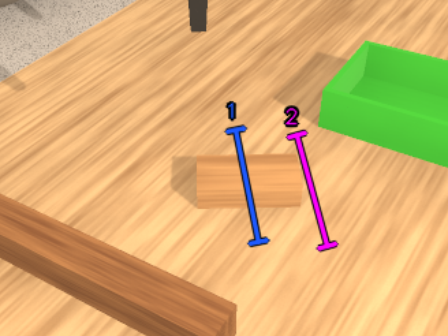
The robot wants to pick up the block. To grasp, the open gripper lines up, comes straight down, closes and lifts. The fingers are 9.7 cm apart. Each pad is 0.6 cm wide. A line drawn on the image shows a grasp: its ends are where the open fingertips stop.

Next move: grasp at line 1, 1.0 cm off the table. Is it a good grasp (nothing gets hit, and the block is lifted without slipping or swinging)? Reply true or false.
true
